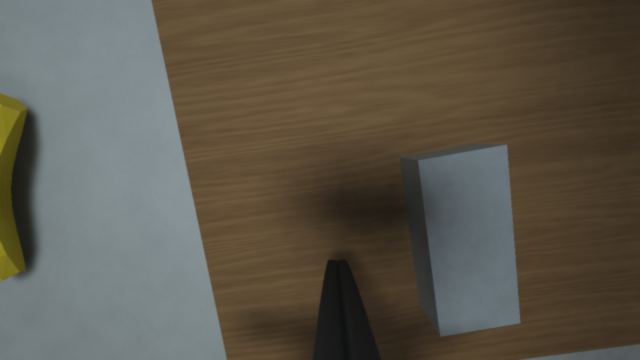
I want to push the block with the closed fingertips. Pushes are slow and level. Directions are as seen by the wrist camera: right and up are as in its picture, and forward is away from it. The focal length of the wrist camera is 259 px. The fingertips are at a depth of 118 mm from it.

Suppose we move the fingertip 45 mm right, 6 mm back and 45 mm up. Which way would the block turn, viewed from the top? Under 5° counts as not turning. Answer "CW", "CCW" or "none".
CW

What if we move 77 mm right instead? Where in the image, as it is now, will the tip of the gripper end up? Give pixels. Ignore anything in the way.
(505, 264)
